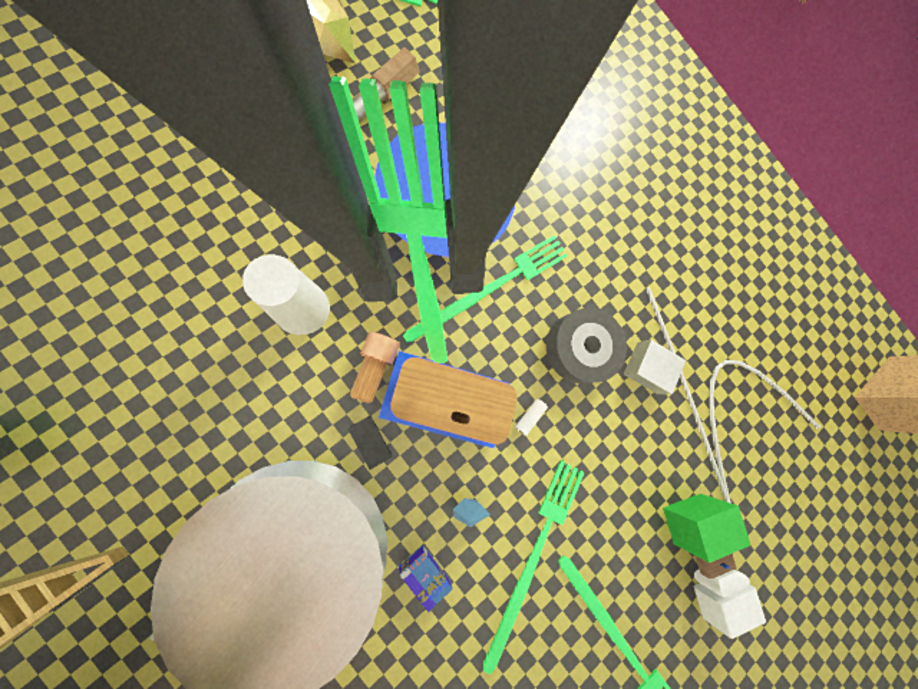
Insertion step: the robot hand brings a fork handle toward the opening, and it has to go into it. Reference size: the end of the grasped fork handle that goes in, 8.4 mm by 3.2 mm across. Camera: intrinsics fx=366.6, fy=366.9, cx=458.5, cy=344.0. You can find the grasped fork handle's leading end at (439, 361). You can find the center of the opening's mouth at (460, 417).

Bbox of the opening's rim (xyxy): [450, 411, 470, 424]
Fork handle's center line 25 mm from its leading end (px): (435, 341)
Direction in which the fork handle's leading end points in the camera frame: [0.02, 0.39, 0.92]

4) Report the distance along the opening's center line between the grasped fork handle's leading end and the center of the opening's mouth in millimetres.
Can't tell exactly from nearly end-on: about 0 to 18 mm. A side view would help.
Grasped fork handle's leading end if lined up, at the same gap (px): (464, 419)
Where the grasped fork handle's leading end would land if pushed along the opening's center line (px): (437, 363)
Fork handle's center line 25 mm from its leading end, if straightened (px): (446, 356)

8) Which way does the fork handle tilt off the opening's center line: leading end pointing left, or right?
Right

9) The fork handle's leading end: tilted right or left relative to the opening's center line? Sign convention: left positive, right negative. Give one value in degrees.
-11

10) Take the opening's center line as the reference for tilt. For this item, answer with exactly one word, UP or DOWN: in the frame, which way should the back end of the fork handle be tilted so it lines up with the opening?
DOWN

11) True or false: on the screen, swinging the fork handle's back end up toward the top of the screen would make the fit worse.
True

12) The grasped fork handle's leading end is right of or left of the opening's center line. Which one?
Left

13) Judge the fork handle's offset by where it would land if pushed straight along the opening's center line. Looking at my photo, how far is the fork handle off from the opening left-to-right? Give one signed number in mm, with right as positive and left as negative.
-13.0 mm

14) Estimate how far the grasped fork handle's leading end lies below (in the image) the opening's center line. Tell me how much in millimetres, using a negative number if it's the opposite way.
-29.5

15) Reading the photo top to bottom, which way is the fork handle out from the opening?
Toward the top

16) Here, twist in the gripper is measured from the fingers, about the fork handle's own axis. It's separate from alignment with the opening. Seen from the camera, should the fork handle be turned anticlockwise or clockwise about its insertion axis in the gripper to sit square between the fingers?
Anticlockwise
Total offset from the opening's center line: 32.2 mm
